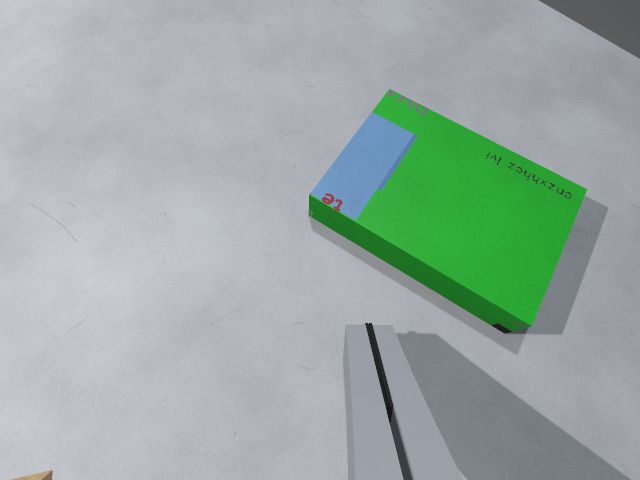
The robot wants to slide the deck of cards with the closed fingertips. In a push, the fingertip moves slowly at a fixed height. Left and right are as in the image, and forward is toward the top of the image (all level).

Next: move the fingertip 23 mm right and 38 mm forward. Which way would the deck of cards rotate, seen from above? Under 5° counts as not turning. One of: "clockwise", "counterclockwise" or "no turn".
no turn

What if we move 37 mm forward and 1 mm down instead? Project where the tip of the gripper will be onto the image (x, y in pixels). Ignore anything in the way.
(361, 240)
